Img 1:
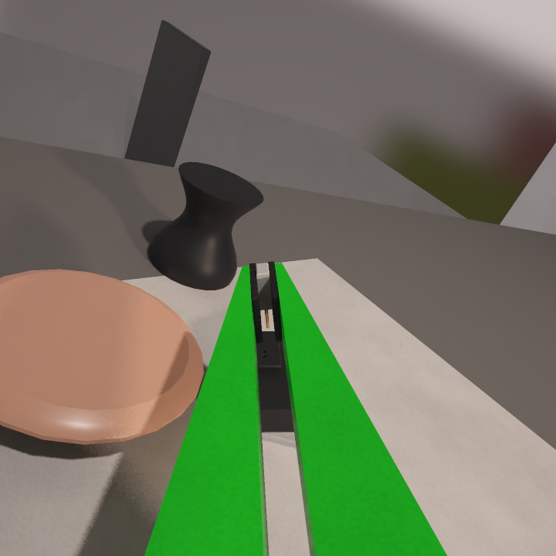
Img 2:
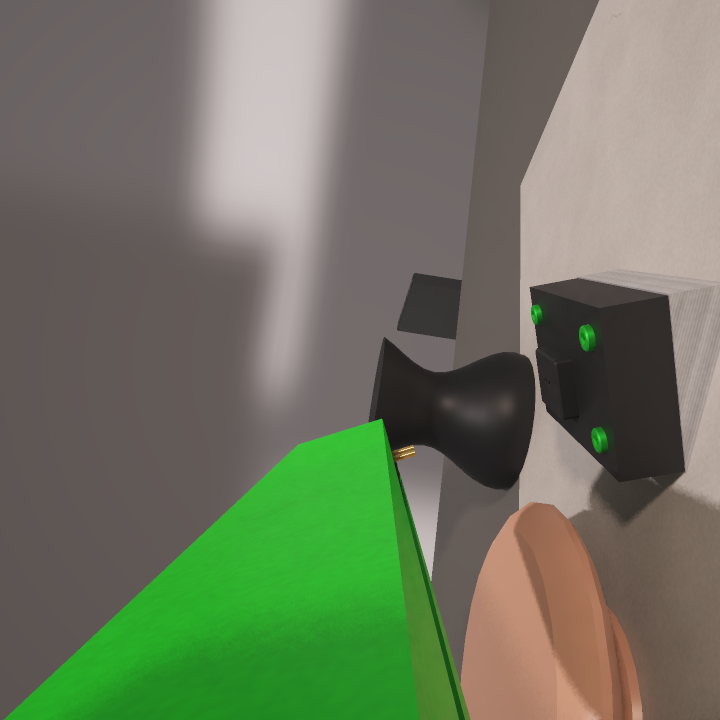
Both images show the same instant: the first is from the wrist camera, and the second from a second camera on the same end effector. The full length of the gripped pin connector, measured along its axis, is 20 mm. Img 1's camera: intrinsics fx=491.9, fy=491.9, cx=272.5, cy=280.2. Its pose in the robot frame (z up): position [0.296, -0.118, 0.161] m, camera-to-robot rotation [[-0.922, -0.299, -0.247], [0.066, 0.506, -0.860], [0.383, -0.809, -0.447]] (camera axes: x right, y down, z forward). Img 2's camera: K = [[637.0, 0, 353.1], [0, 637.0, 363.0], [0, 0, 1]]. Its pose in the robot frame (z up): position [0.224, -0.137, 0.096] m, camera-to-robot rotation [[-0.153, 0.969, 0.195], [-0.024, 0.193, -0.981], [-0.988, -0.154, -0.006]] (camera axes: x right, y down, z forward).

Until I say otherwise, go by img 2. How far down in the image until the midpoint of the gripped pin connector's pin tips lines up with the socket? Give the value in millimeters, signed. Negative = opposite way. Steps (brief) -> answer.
Leading end at (414, 450), socket at (547, 383)
Gap along the axis ≈ 28.3 mm
Pushed straight in, it lands at (584, 420)
Its miss has a component of 43.3 px down in the image
Scale that way ≈ 5.58 px/mm
Offset = 43.3 / 5.58 = 7.8 mm
Answer: -7.8
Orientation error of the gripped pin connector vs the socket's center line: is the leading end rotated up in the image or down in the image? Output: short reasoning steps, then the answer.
Leading end at (414, 450)
10 mm back along its center line: (357, 467)
If it were straight, that would be at (355, 460)
The difference has a component of 7.6 px down in the image
At about 6.04 px/mm, that's 7.6 / 6.04 = 1.3 mm
Its tail end leans asin(1.3 / 10) = 7° that way, so its leading end points up in the image
Answer: up
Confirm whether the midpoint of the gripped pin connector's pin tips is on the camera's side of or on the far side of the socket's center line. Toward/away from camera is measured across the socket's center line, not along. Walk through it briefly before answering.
Img 2: leading end at (414, 450), socket at (547, 383)
Img 1: leading end at (267, 325), socket at (264, 353)
Let g be the gap along the axis, d the offset away from img 2's camera, and s the offset downward in img 2
s ≈ 7.8 mm
In img 2 it looks 23.0 mm out along the axis: 0.97 g + 0.22 d - 0.01 s = 23.0
In img 1 it looks 8.6 mm out along the axis: 0.78 g + 0.58 d - 0.24 s = 8.6
Solving: g = 28.3 mm, d = -20.1 mm
Answer: camera's side
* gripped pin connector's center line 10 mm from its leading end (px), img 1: (265, 297)
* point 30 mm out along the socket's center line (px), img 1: (268, 283)
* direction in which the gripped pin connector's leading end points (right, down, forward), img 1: [0.07, 0.84, 0.53]
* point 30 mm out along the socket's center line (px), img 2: (397, 409)
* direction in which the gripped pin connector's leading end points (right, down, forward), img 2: [0.95, -0.30, -0.06]
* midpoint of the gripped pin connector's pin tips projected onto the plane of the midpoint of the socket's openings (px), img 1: (263, 395)
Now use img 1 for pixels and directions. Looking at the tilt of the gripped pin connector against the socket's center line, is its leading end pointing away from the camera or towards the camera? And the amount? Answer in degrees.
2 deg away
